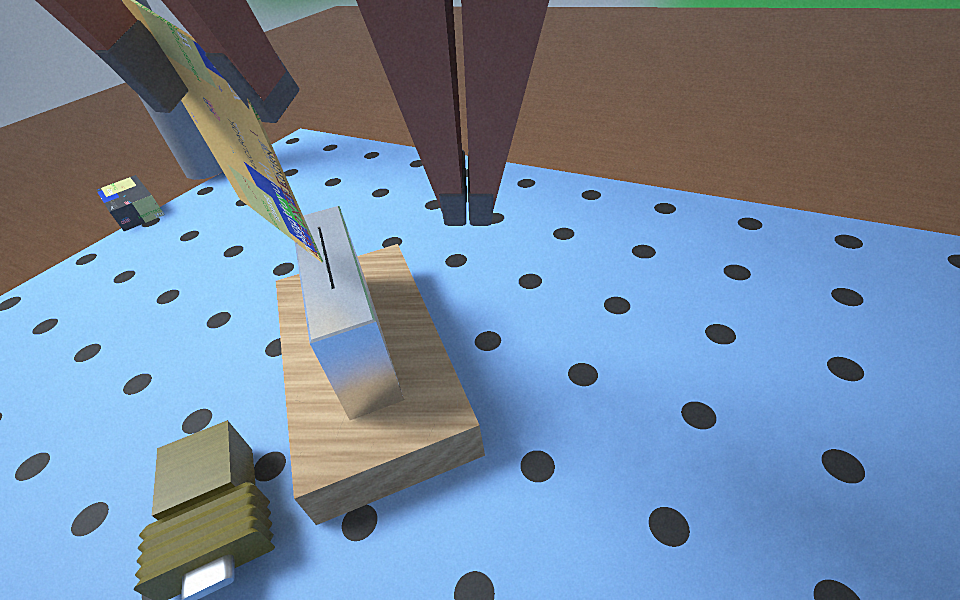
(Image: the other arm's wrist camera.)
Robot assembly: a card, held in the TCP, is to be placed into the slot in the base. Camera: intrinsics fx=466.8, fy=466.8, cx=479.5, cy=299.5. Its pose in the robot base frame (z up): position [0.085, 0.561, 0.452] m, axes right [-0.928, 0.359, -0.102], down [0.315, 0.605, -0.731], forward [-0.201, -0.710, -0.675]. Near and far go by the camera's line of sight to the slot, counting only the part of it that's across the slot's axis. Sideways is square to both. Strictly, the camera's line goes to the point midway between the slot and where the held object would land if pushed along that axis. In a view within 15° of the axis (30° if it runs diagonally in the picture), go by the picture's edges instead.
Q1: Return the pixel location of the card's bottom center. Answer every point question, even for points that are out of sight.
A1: (280, 229)
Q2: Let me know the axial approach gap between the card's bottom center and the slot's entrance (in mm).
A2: 23.1 mm
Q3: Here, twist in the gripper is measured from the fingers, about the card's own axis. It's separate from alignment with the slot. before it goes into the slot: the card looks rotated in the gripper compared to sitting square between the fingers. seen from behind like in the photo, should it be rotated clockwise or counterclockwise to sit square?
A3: counterclockwise
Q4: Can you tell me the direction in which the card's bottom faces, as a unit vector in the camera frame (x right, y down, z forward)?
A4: [-0.03, 0.51, 0.86]
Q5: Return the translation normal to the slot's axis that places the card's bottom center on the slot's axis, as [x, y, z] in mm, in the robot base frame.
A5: [-12.9, -6.8, 0.0]
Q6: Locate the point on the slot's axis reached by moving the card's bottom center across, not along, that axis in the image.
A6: (308, 213)
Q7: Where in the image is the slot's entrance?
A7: (325, 254)
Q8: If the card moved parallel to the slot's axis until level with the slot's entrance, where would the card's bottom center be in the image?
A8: (299, 271)
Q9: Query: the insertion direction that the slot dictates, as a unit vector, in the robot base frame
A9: [0.00, 0.00, -1.00]
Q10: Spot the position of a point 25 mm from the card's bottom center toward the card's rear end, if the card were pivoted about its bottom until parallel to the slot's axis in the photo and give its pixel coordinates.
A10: (255, 176)
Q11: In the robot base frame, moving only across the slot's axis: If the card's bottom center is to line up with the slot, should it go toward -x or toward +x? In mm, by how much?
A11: -x, 12.9 mm
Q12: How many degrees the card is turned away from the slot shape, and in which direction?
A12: 29° counterclockwise
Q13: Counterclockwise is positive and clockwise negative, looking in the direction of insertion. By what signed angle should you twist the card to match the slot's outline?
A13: -29°
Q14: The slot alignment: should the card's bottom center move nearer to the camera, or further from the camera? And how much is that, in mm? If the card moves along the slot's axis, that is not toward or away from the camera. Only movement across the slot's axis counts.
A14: Further, 5.2 mm
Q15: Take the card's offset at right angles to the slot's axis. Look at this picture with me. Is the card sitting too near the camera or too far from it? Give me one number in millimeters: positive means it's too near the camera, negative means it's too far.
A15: +5.2 mm
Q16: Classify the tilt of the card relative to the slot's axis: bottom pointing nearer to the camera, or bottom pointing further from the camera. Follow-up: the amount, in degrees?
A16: Further, 18°
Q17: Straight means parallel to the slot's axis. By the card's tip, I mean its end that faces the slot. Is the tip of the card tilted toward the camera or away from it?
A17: away
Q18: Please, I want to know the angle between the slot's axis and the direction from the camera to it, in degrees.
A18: 57°
